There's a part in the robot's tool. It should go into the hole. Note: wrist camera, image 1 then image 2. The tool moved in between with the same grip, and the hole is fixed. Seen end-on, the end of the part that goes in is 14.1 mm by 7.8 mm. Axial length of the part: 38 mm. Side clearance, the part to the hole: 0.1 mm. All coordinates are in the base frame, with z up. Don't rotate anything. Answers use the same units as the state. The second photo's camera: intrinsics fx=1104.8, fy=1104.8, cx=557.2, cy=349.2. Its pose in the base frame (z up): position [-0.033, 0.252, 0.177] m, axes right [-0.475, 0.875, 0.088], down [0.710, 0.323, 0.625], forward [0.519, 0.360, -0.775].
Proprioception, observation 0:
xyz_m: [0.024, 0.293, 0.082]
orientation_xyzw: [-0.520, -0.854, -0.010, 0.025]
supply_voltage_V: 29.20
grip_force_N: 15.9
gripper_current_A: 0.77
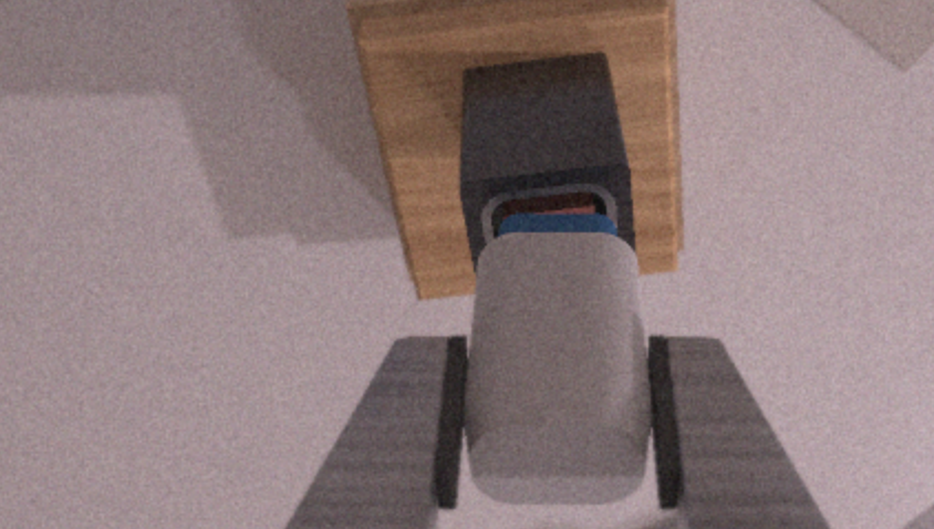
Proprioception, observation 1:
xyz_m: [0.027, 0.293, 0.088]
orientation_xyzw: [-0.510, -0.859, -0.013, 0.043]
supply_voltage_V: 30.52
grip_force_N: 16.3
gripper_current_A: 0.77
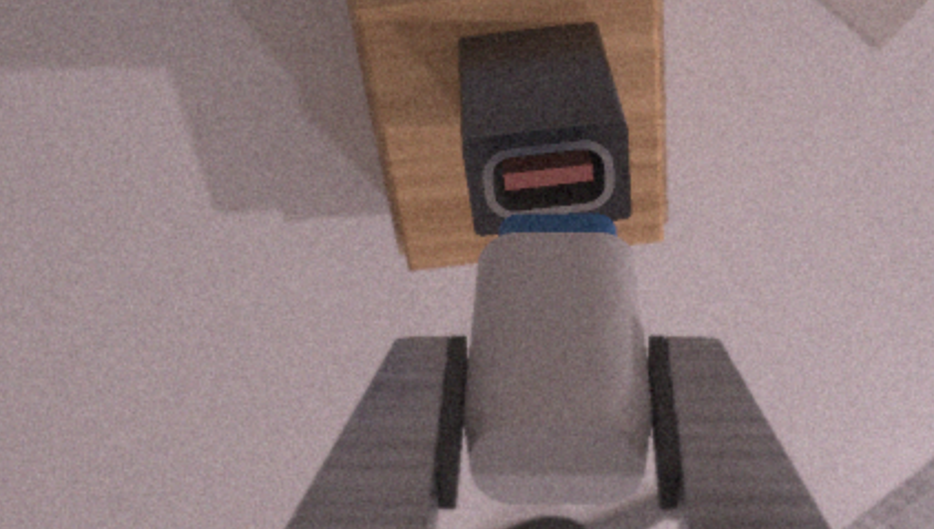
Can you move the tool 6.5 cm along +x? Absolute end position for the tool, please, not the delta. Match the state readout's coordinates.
[0.092, 0.293, 0.088]
